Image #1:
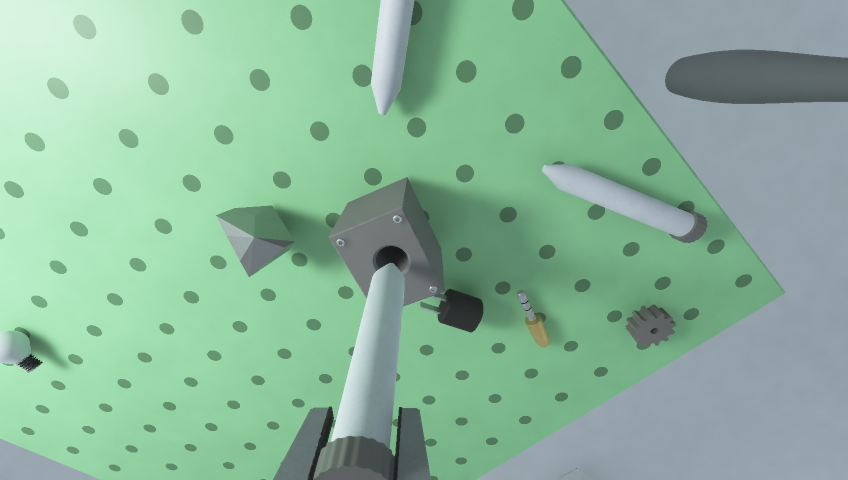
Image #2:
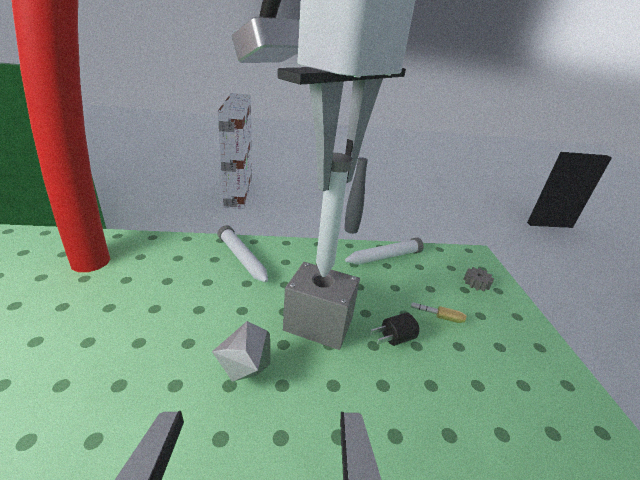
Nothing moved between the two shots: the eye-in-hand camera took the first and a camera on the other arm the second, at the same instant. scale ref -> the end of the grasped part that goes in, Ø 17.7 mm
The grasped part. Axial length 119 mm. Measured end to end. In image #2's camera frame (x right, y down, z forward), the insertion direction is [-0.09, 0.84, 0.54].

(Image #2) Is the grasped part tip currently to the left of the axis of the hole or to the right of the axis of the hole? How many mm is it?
0.1 mm left
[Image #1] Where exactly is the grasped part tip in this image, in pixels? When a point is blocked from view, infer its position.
(391, 266)
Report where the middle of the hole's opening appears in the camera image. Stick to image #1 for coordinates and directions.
(391, 261)
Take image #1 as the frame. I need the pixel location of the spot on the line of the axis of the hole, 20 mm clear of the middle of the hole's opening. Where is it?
(388, 280)
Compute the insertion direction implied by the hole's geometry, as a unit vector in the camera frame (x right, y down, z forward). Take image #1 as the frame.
[0.00, -0.43, 0.90]
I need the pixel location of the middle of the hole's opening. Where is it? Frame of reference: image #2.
(323, 280)
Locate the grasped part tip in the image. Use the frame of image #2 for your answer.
(323, 275)
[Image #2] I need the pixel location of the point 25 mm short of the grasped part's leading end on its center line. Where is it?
(326, 254)
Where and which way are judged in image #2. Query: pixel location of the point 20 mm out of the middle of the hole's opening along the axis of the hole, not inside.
(325, 263)
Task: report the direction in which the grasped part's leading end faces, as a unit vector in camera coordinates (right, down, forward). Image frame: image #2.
[-0.09, 0.84, 0.54]
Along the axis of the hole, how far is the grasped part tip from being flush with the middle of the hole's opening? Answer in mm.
5.3 mm
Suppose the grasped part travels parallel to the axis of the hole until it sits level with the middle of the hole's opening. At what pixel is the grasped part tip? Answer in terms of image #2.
(323, 279)
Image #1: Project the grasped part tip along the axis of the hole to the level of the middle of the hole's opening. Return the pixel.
(392, 261)
